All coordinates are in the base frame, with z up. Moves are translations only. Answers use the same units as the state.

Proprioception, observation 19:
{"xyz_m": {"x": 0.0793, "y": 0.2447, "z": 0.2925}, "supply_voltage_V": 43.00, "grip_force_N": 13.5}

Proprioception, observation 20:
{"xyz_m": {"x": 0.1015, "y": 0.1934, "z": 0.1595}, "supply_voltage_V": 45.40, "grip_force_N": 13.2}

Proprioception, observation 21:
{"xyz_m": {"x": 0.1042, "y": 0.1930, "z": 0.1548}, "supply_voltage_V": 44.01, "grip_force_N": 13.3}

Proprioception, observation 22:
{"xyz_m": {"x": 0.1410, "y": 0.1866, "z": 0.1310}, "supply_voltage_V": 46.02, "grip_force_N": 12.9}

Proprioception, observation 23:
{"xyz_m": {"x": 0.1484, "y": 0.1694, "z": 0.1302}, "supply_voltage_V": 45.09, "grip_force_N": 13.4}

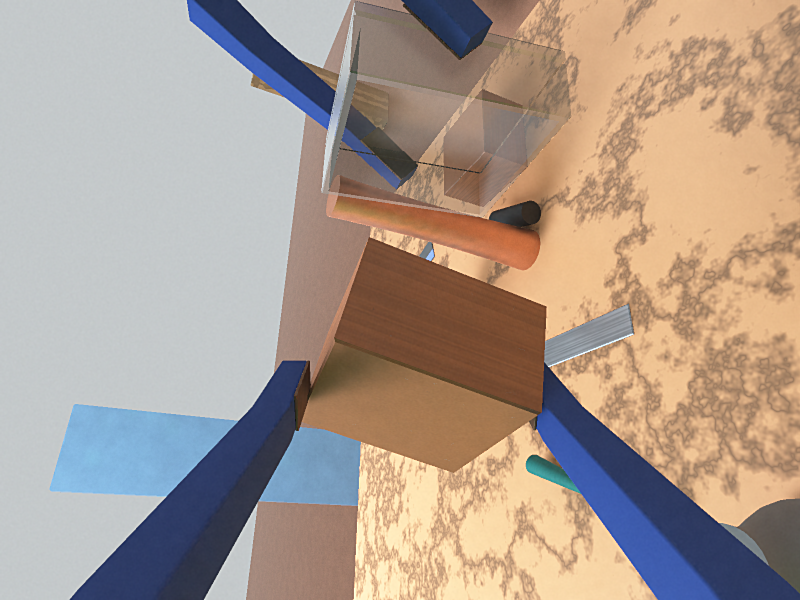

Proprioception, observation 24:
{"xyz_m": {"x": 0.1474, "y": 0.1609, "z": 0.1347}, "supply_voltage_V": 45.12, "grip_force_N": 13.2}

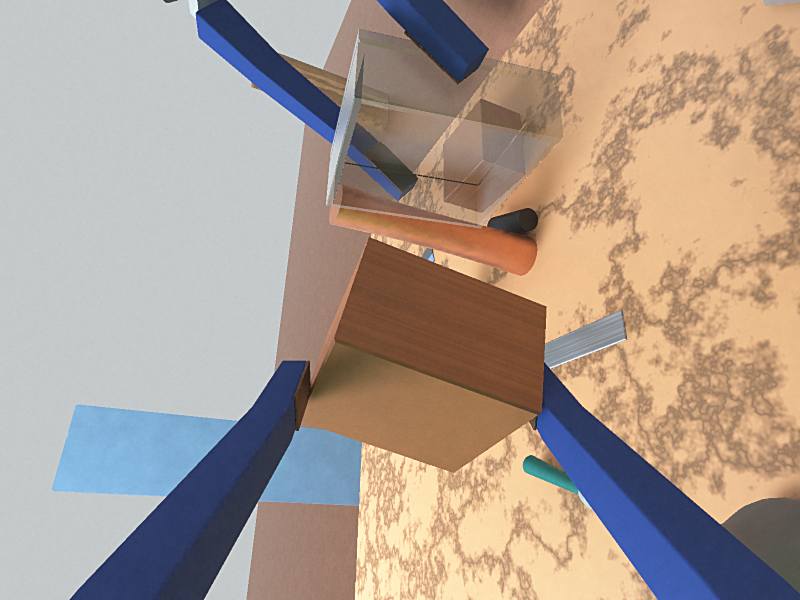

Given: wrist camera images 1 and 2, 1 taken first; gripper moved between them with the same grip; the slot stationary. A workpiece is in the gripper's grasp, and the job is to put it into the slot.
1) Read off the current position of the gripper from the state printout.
{"x": 0.1474, "y": 0.1609, "z": 0.1347}
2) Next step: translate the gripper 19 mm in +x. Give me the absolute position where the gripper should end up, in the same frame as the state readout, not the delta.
{"x": 0.1664, "y": 0.1609, "z": 0.1347}
